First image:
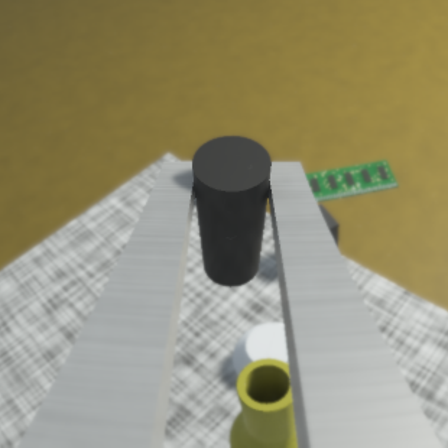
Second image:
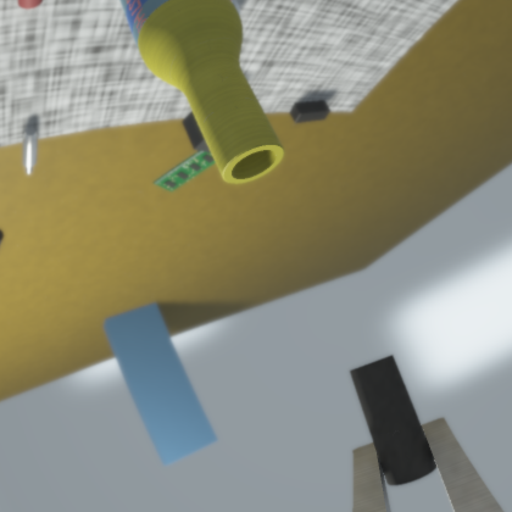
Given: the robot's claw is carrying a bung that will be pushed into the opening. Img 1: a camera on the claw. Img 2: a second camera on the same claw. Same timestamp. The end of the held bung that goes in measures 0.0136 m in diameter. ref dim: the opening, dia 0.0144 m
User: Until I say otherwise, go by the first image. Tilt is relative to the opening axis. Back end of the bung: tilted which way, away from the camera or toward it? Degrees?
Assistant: Toward the camera, 3°

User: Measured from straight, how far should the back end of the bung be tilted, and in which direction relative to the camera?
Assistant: 3°, away from the camera

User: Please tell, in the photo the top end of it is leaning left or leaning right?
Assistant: right

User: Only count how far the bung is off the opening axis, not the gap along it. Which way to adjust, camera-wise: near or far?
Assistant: Near.

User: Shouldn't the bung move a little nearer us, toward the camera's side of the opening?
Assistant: Yes

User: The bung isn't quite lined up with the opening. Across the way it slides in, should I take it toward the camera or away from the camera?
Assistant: toward

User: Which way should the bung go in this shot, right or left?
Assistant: It should go right.

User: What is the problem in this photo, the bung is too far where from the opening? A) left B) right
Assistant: A
